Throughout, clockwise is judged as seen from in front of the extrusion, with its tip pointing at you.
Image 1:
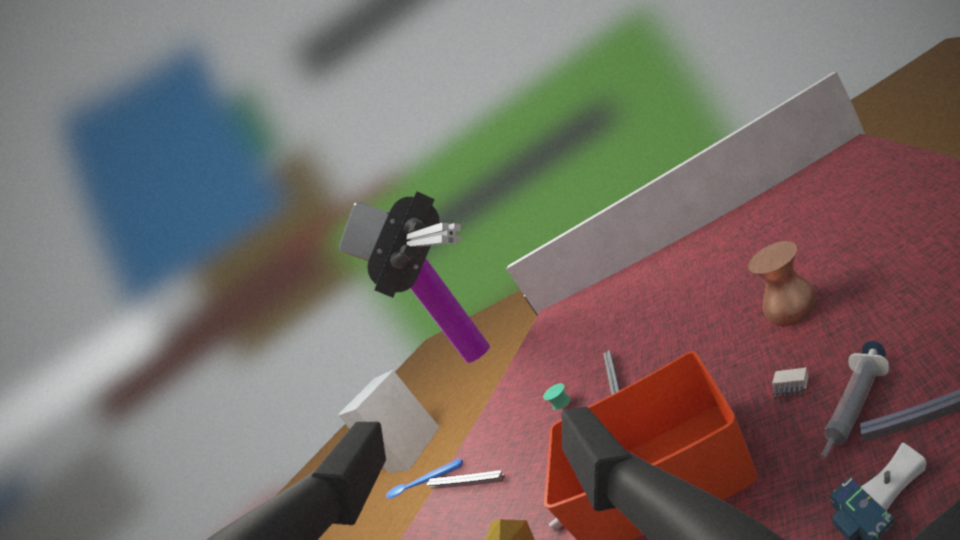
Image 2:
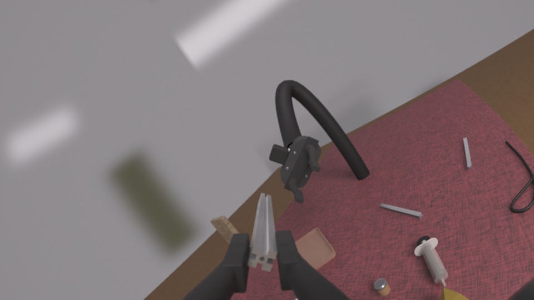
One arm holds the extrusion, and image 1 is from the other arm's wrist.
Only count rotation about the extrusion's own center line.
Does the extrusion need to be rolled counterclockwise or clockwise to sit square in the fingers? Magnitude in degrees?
21.7 degrees clockwise
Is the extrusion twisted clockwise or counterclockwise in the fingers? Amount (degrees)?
21.7 degrees counterclockwise
